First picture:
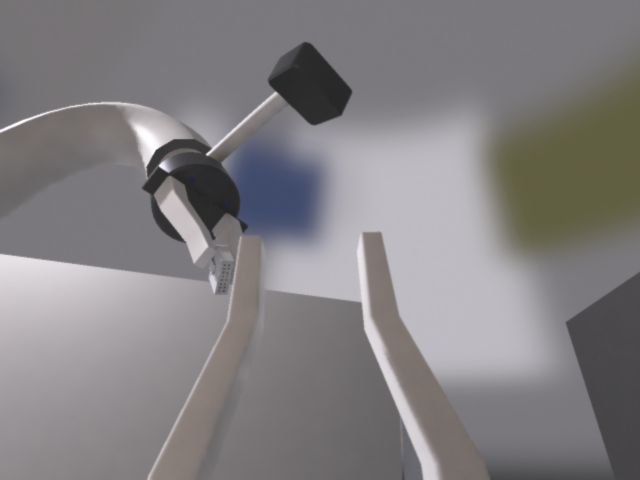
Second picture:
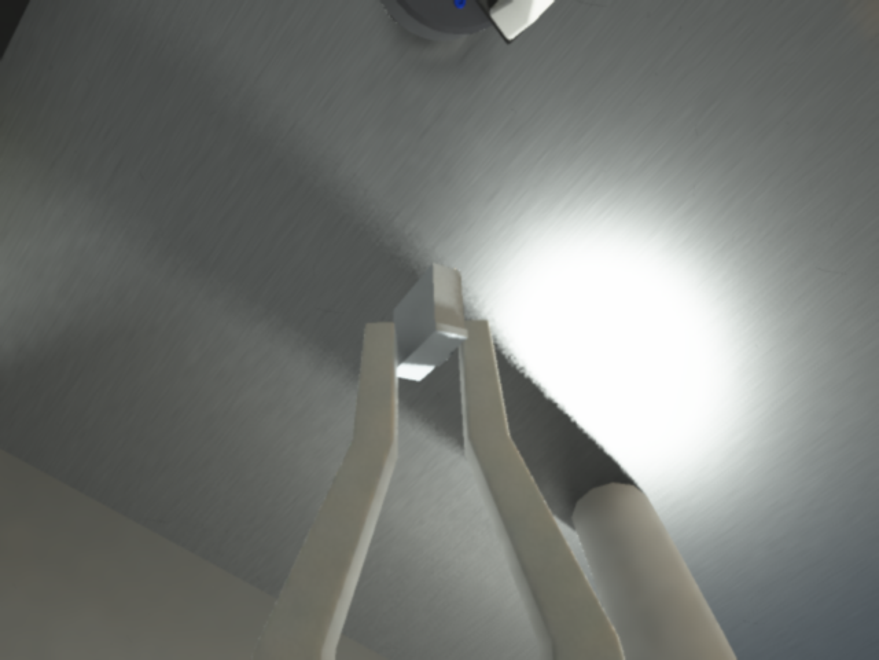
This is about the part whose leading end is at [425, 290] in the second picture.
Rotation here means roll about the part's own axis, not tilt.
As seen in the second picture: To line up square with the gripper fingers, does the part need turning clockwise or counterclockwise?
counterclockwise
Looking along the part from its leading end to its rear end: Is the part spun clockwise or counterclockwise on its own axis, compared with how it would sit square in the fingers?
counterclockwise
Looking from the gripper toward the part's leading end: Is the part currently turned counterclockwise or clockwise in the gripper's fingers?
clockwise
